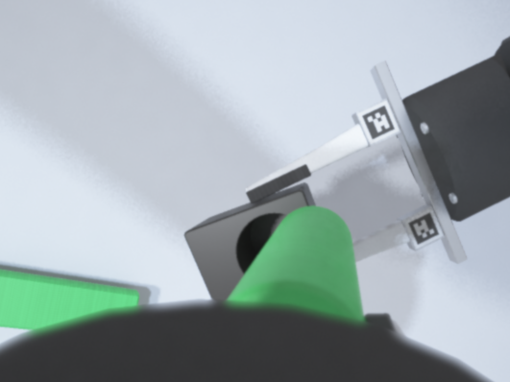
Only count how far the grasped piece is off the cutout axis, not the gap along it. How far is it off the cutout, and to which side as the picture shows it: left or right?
16.2 mm to the right
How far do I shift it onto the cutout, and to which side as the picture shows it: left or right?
16.2 mm to the left
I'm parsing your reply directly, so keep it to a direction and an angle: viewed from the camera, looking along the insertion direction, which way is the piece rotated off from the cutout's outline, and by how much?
clockwise 1.8°
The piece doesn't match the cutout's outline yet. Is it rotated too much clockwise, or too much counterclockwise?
It's rotated too much clockwise.
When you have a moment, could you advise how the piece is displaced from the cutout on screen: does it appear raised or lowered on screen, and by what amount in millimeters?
Raised, 3.4 mm
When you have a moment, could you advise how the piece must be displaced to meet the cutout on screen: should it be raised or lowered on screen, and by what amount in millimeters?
Lowered, 3.4 mm
